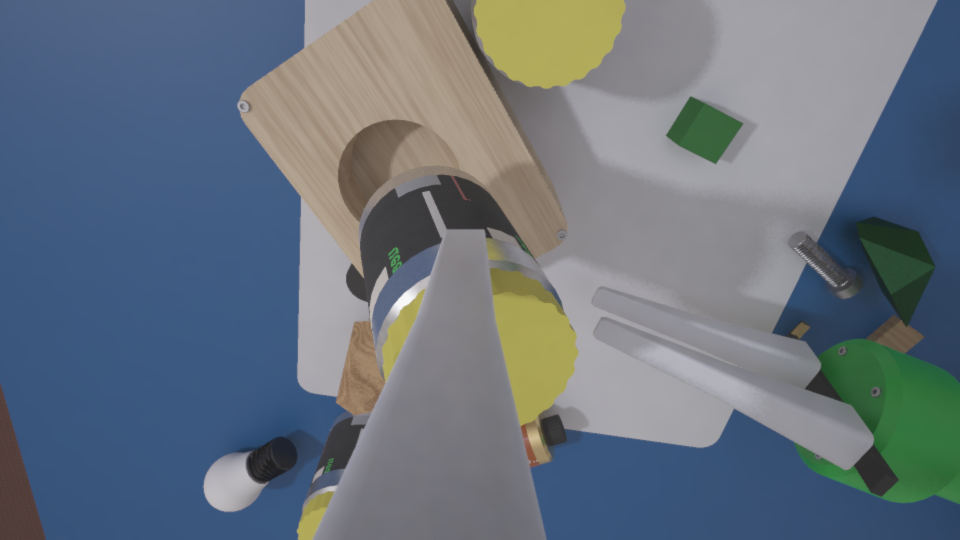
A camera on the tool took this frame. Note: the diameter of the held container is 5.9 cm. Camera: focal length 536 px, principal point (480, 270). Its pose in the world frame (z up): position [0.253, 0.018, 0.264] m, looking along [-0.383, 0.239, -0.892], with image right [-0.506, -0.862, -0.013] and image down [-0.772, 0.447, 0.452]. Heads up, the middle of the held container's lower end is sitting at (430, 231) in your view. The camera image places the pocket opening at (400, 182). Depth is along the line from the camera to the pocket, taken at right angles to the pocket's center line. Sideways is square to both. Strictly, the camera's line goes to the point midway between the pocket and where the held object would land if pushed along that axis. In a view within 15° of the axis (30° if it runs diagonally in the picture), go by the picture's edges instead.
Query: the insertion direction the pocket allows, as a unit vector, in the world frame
[0.00, 0.00, -1.00]
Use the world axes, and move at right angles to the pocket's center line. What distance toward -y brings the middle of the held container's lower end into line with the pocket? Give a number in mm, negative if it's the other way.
-14
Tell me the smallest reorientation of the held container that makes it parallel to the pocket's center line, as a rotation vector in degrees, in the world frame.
[-11, 13, 0]
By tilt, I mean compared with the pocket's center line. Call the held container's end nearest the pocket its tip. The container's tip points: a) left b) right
a
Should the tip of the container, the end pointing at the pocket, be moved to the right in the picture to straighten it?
Yes
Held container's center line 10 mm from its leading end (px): (434, 242)
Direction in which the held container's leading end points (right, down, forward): [-0.26, -0.52, 0.81]
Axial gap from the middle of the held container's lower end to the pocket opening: 48 mm
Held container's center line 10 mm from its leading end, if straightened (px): (427, 240)
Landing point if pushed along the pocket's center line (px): (439, 193)
